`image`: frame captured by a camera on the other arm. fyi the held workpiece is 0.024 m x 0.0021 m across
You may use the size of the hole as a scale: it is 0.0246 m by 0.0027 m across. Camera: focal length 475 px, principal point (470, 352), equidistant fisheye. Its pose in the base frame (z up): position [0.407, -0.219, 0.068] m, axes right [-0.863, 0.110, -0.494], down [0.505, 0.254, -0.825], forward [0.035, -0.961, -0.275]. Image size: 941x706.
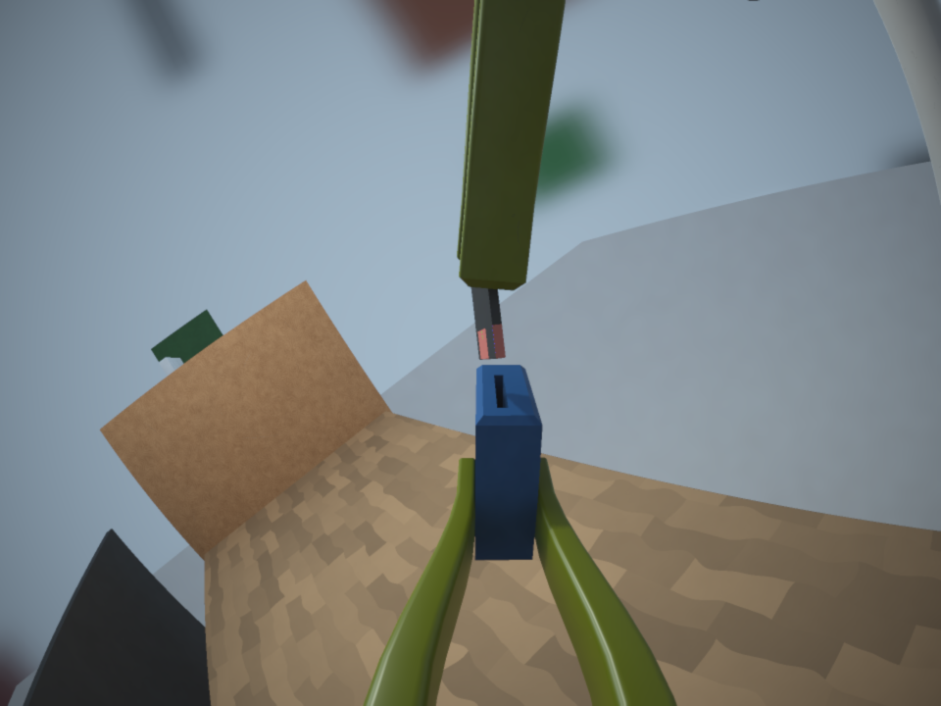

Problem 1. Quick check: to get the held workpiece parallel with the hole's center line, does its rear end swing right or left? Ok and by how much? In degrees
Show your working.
Leading end at (491, 358)
10 mm back along its center line: (486, 316)
If it were straight, that would be at (491, 317)
The difference has a component of 5.4 px left
At about 4.3 px/mm, that's 5.4 / 4.3 = 1.3 mm
Its rear end leans asin(1.3 / 10) = 7° that way, so its leading end points right
So: 7° right
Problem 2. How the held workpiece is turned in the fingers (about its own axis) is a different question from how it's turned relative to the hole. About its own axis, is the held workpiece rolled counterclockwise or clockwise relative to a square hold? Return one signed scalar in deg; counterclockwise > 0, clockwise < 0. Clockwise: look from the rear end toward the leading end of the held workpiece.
7
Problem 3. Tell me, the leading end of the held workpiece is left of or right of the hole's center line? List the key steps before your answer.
Leading end at (491, 358), hole at (500, 389)
Gap along the axis ≈ 11.3 mm
Pushed straight in, it lands at (490, 403)
Its miss has a component of 9.7 px left
Scale that way ≈ 3.97 px/mm
Offset = 9.7 / 3.97 = 2.4 mm
So: Left
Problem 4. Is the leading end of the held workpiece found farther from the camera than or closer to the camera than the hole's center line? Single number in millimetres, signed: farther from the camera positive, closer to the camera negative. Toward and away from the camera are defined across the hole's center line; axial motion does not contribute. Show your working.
Leading end at (491, 358), hole at (500, 389)
Gap along the axis ≈ 11.3 mm
Pushed straight in, it lands at (490, 403)
Its miss has a component of 13.8 px closer to the camera
Scale that way ≈ 1.42 px/mm
Offset = 13.8 / 1.42 = 9.7 mm
So: -9.7
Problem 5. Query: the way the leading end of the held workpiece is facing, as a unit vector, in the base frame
[0.41, 0.27, -0.87]
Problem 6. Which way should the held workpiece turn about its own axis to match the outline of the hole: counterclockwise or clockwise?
Clockwise
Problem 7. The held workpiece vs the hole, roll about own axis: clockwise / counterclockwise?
Counterclockwise
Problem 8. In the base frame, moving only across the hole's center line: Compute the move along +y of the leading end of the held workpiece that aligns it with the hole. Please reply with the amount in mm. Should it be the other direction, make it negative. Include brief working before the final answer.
Move right ≈ 2.5 mm, along [-0.86, 0.17, -0.49]
Move farther from the camera ≈ 9.7 mm, along [-0.15, -0.99, -0.07]
y: 2.5 × 0.17 + 9.7 × -0.99 = -9.2 mm
So: -9.2
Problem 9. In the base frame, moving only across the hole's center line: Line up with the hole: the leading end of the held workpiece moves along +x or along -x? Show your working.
Move right ≈ 2.5 mm, along [-0.86, 0.17, -0.49]
Move farther from the camera ≈ 9.7 mm, along [-0.15, -0.99, -0.07]
x: 2.5 × -0.86 + 9.7 × -0.15 = -3.6 mm
So: -x
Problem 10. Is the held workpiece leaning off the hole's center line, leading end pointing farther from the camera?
No
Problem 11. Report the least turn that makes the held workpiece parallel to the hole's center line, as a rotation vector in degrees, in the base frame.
[-15, -5, -8]
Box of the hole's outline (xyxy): [493, 375, 508, 407]
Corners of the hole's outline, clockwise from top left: (493, 375), (503, 375), (508, 407), (497, 407)
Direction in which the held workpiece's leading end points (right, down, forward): [0.11, 0.99, -0.01]
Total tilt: 17°
